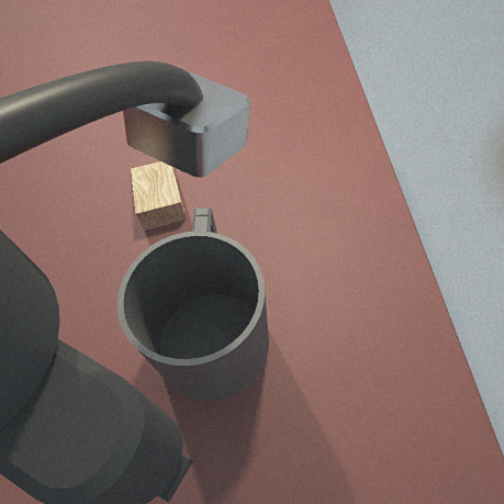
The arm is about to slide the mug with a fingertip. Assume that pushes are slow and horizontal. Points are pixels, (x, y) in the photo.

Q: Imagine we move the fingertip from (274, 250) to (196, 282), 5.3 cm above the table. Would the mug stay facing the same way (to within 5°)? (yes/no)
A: no
